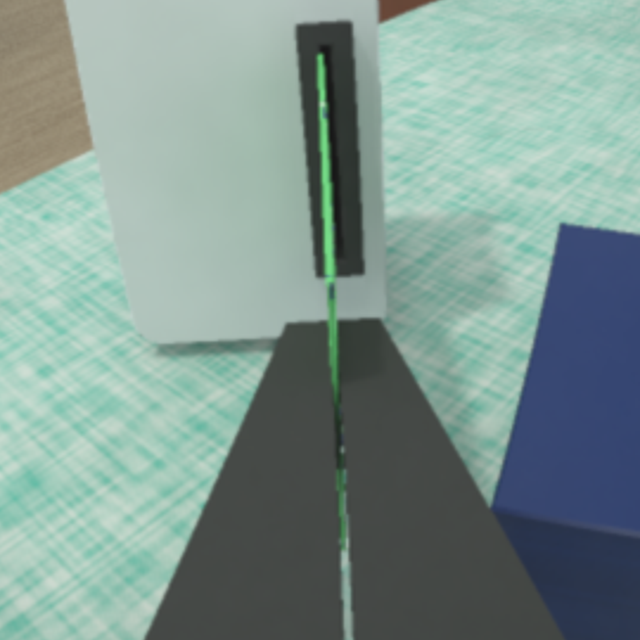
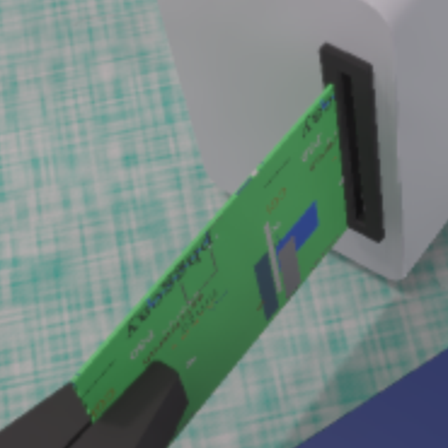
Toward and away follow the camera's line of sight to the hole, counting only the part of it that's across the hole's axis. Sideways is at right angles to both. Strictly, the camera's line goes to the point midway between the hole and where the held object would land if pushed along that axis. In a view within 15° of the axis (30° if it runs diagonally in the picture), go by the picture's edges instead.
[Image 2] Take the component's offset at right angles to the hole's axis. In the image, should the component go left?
No
